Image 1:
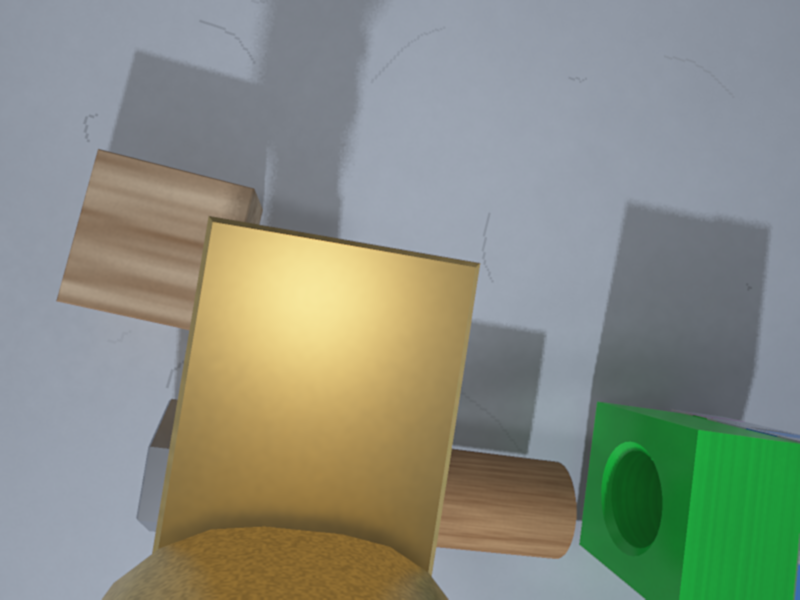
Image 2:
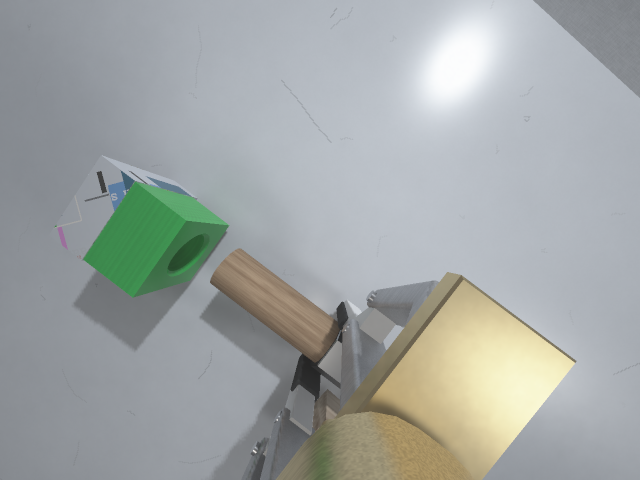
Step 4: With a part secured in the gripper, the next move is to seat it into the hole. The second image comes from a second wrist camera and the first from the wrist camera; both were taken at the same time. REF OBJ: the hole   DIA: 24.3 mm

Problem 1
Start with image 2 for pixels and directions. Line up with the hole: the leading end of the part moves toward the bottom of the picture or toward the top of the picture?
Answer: down
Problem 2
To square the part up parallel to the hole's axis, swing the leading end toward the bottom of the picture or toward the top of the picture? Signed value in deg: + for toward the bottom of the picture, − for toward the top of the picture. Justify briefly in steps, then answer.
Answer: Leading end at (226, 266)
50 mm back along its center line: (300, 322)
If it were straight, that would be at (300, 322)
The difference has a component of 0.0 px toward the top of the picture
At about 1.93 px/mm, that's 0.0 / 1.93 = 0.0 mm
Its back end leans asin(0.0 / 50) = 0° that way
Answer: 0
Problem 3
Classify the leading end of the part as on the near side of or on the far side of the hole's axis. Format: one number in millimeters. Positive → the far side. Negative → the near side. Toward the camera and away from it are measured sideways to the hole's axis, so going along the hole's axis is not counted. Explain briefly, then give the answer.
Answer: Image 2: leading end at (226, 266), hole at (189, 255)
Image 1: leading end at (554, 508), hole at (629, 497)
Let g be the gap along the axis, d the offset away from image 2's camera, and s the offset downward in image 2
s ≈ -6.9 mm
In image 2 it looks 17.5 mm out along the axis: 0.93 g + 0.36 d + 0.01 s = 17.5
In image 1 it looks 5.1 mm across the axis (down is positive): -0.56 d - 0.83 s = 5.1
Solving: g = 18.5 mm, d = 1.1 mm
Answer: 1.1
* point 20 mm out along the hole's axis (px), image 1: (557, 488)
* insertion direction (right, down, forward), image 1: [0.98, 0.16, 0.14]
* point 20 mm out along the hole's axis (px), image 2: (219, 277)
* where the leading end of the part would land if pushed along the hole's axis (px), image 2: (199, 245)
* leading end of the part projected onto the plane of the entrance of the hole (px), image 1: (619, 516)
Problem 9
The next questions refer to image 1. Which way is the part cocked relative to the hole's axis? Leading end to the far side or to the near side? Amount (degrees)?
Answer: 0°
